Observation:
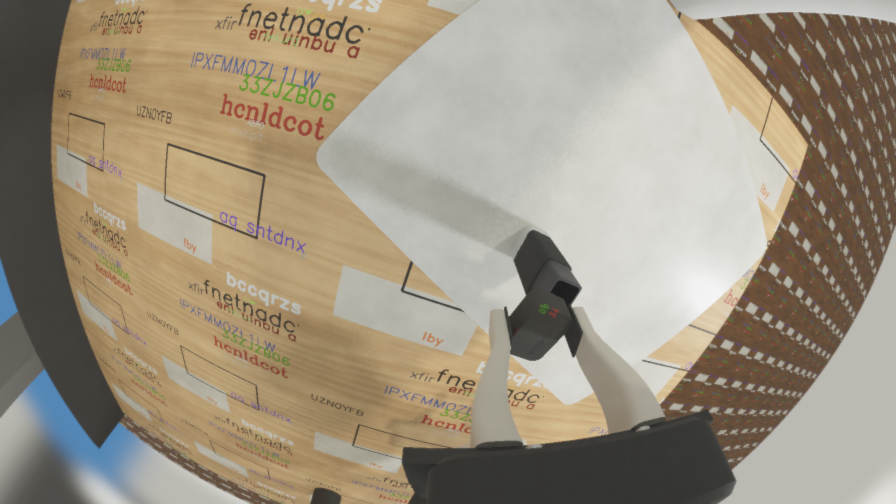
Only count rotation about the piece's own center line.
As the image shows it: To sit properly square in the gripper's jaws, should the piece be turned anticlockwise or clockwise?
Anticlockwise

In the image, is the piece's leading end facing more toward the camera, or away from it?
Away

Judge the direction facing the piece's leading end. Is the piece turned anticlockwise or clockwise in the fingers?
Anticlockwise
